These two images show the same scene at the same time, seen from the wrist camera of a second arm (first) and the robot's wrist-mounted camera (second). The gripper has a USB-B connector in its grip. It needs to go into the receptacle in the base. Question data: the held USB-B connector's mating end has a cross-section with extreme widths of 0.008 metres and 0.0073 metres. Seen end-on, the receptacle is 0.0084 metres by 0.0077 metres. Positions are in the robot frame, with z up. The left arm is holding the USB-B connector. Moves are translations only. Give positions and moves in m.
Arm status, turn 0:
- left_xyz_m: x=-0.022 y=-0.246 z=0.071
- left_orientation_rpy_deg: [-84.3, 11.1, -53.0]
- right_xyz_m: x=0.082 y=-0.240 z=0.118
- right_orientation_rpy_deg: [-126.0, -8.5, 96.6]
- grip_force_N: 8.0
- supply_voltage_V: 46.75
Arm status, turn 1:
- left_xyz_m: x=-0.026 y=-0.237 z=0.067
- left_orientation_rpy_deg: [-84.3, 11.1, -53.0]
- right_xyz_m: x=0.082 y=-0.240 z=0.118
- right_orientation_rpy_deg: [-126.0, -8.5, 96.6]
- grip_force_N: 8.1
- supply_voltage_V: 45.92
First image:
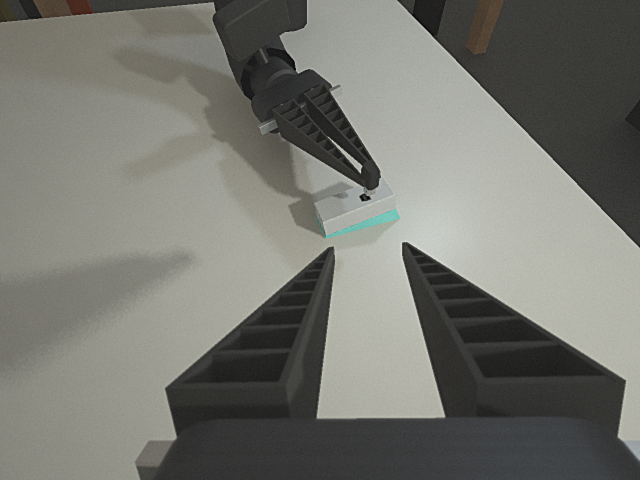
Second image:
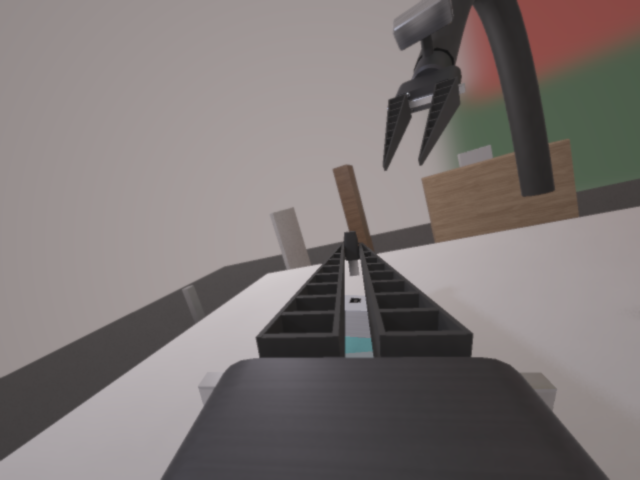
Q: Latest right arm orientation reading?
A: [-126.0, -8.5, 96.6]

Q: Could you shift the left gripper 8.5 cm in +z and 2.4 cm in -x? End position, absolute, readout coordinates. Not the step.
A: x=-0.050 y=-0.237 z=0.152
